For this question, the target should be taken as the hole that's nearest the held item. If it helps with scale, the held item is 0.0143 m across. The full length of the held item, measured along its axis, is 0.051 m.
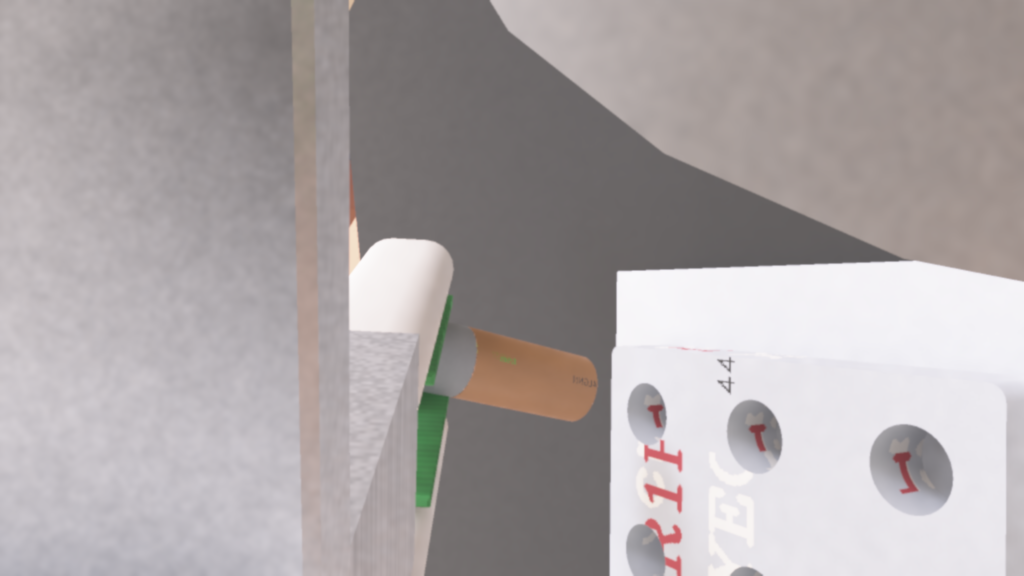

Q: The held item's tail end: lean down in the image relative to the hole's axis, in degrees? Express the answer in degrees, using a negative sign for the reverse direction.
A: -13

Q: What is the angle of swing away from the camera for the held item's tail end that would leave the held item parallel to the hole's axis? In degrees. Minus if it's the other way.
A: 6

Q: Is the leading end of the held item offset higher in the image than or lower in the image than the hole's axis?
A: higher

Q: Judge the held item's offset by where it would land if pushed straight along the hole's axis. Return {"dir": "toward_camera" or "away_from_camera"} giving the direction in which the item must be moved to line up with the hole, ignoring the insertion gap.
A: {"dir": "away_from_camera"}

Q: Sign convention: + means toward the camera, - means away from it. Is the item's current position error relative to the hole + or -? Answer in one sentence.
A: The error is +.

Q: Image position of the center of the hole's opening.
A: (646, 413)

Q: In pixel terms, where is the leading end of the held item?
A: (576, 388)

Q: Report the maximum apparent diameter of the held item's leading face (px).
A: 66 px

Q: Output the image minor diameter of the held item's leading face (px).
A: 41 px

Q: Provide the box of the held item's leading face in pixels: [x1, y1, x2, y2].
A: [556, 356, 598, 421]

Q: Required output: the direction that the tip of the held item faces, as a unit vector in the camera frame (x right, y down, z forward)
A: [0.81, 0.25, 0.53]

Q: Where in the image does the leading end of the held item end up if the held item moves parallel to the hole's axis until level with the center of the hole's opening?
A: (659, 384)

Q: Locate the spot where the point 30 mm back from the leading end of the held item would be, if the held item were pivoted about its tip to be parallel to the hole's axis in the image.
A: (451, 396)
